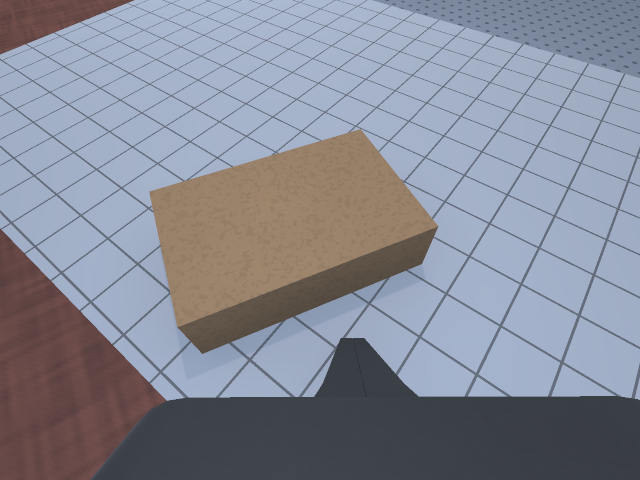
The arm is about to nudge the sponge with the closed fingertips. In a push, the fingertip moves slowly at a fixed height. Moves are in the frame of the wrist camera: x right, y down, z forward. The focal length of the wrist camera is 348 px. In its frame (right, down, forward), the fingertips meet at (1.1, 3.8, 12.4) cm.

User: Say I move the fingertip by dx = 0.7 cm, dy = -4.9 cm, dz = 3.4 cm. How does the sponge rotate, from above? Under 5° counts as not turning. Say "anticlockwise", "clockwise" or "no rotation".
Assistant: anticlockwise
